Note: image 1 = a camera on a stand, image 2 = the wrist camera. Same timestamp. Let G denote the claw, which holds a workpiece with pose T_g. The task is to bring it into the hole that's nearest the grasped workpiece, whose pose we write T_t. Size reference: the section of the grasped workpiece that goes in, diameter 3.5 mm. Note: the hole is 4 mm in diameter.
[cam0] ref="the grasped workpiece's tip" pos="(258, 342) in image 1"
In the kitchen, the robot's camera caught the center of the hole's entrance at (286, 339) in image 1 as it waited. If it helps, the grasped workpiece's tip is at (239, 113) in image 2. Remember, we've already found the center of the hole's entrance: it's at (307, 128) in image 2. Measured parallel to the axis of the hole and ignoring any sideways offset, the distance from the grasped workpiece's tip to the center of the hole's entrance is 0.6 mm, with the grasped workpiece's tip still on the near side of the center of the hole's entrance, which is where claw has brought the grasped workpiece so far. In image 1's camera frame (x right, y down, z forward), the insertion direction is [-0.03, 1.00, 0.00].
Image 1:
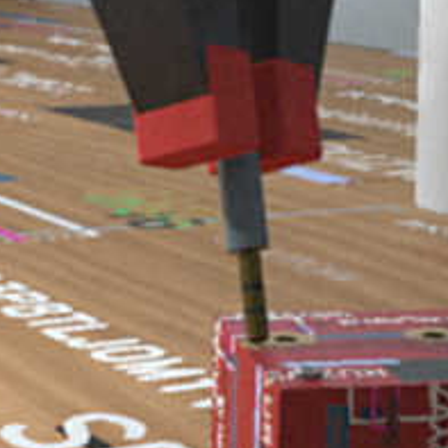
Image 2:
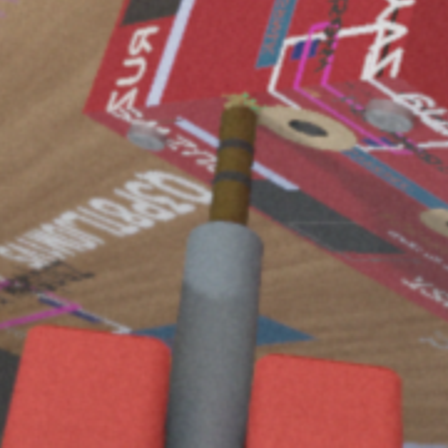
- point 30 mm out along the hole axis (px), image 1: (291, 144)
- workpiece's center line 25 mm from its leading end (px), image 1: (240, 179)
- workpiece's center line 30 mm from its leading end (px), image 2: (205, 428)
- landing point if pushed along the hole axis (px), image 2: (241, 107)
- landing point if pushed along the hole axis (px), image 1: (258, 346)
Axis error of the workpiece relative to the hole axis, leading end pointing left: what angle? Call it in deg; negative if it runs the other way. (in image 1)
-8.5
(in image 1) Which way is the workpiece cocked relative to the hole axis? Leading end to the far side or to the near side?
near side
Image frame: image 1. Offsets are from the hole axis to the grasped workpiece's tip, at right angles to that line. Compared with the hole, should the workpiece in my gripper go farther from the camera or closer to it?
It should go farther from the camera.
